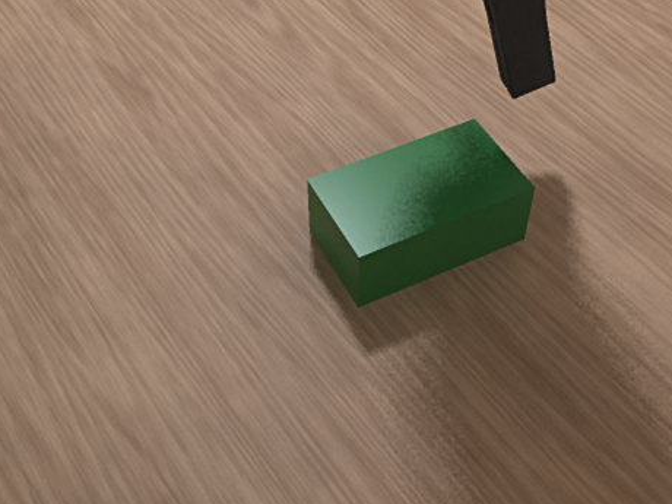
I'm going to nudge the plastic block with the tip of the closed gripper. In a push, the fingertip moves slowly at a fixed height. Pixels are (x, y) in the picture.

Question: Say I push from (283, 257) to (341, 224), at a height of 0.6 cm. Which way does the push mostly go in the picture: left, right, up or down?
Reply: right

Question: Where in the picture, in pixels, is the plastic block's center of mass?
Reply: (418, 210)

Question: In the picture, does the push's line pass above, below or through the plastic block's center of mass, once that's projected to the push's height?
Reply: Above it

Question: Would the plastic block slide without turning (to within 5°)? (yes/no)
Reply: no
